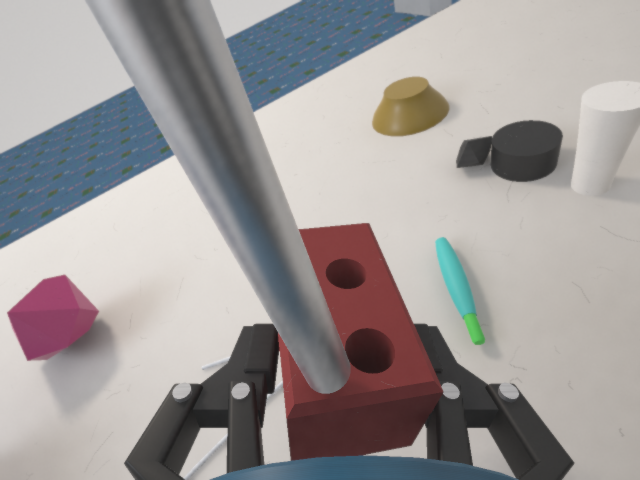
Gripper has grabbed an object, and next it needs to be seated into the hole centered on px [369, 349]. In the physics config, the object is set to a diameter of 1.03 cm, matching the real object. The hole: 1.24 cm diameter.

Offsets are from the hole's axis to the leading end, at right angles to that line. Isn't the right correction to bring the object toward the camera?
No
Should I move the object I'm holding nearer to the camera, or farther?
I should move it farther.
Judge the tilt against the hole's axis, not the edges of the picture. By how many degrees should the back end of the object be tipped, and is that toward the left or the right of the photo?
16°, toward the right.
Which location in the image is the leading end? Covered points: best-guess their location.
[327, 370]
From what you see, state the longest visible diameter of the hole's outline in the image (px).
51
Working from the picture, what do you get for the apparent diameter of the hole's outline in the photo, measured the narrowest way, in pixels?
44
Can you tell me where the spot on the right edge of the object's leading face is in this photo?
[350, 372]
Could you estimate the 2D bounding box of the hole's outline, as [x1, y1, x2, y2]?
[345, 328, 395, 373]
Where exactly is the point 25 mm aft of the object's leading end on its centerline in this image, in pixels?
[294, 301]
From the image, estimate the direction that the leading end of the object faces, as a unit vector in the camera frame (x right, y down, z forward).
[0.25, 0.73, 0.64]
